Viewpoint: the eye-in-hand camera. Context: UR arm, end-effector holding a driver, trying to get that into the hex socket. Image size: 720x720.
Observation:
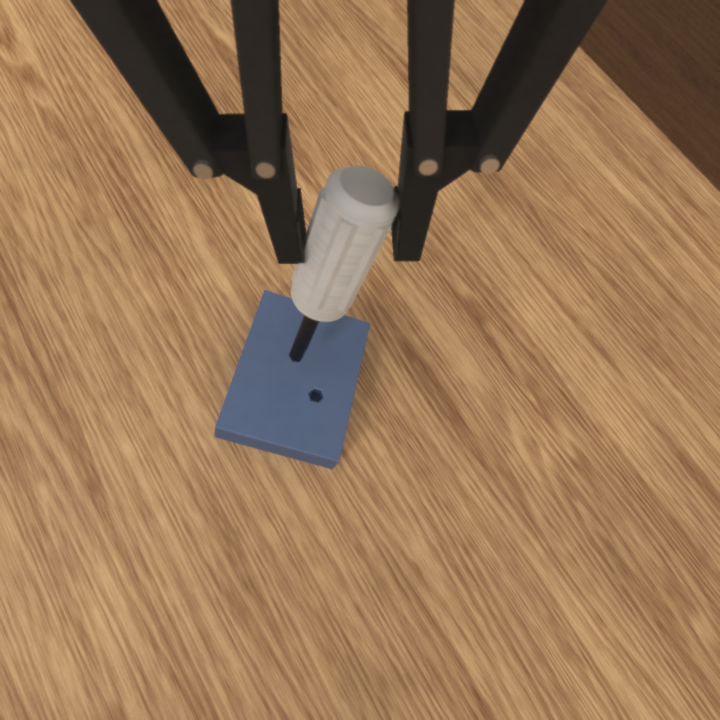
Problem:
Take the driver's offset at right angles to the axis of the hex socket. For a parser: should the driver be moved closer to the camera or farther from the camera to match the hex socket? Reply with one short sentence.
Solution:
It should be moved closer to the camera.
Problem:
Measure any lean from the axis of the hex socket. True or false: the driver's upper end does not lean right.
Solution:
false
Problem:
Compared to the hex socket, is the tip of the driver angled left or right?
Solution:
Left.
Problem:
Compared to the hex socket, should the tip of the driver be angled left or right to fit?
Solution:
Right.
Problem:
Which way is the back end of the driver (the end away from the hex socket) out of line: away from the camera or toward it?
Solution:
Away from the camera
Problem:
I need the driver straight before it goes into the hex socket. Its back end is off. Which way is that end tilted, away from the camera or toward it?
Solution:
Away from the camera.
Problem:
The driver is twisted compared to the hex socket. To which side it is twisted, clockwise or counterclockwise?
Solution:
Counterclockwise
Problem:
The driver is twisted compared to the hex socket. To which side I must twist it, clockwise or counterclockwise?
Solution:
Clockwise
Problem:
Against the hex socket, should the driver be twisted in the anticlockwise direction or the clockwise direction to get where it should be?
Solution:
clockwise
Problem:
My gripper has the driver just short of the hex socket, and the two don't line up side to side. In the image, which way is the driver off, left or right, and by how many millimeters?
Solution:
Left, 14.4 mm
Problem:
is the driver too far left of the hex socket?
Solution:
yes
